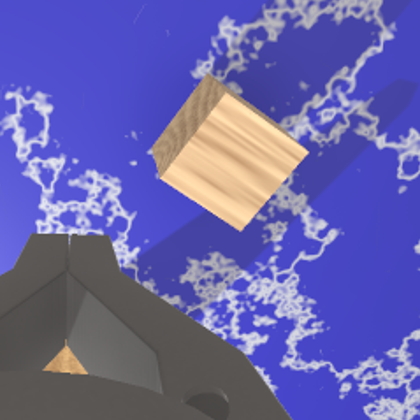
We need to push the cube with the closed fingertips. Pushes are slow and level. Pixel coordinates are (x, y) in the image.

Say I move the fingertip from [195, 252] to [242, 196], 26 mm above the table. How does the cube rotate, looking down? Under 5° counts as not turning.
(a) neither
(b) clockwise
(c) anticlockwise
c
